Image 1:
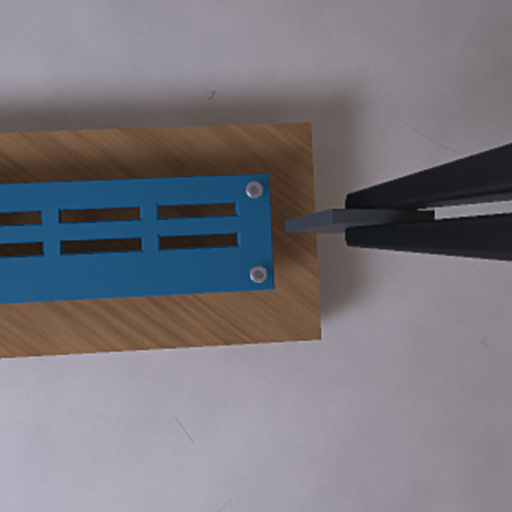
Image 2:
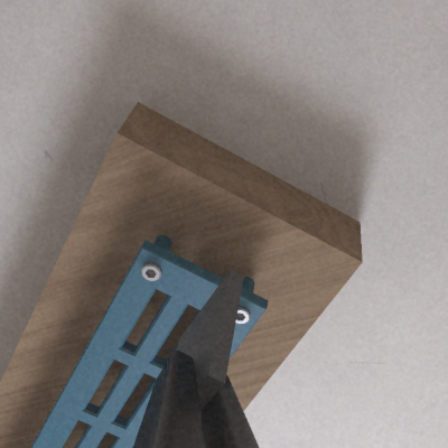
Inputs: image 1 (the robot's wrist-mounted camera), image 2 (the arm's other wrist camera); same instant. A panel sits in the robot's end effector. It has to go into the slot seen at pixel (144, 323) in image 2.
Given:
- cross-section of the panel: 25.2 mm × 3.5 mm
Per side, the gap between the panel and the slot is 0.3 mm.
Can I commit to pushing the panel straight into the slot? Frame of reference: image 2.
Not yet. Tilt the panel's back end 2 degrees away from the viewer, pivoting on its leading end. Roll it 3 degrees anticlockwise, as seen from its back end. Move the panel 15 mm to the left and 32 mm away from the viewer. Then slide it straight in.
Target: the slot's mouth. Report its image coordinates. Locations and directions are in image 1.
(197, 209)
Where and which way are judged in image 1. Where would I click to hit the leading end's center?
(326, 226)
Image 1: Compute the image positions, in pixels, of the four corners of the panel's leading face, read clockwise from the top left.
(284, 220), (368, 221), (368, 233), (284, 232)
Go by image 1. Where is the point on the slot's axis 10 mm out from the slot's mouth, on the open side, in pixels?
(201, 206)
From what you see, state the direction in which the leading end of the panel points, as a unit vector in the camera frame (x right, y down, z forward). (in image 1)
[-0.11, 0.00, 0.99]
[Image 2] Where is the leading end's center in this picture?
(210, 308)
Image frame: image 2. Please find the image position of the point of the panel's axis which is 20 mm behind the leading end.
(197, 364)
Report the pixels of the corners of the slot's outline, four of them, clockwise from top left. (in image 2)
(155, 290), (168, 296), (133, 354), (121, 348)
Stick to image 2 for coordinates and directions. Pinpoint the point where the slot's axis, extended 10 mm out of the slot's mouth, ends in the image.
(135, 346)
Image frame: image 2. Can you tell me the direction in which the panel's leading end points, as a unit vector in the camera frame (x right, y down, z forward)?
[0.06, -0.51, 0.86]
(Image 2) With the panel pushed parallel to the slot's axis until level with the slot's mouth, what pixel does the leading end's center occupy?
(224, 253)
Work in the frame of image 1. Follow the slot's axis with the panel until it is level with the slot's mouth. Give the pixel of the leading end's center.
(302, 231)
